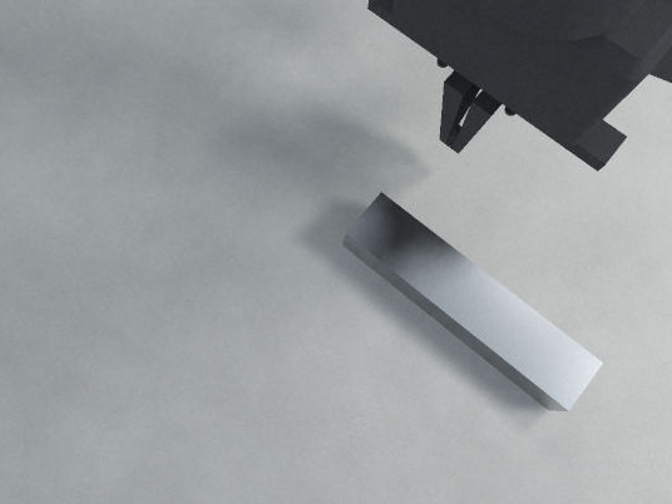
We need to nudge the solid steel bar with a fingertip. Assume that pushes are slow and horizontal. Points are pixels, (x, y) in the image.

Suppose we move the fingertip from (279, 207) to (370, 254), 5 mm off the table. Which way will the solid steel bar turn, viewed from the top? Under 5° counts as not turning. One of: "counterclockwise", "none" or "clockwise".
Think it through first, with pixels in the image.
In the image, it goes mostly right.
The center of mass is at (464, 300).
The push's line passes through the center of mass.
Pushing right, through the center of mass, slides it with almost no turn.
Answer: none
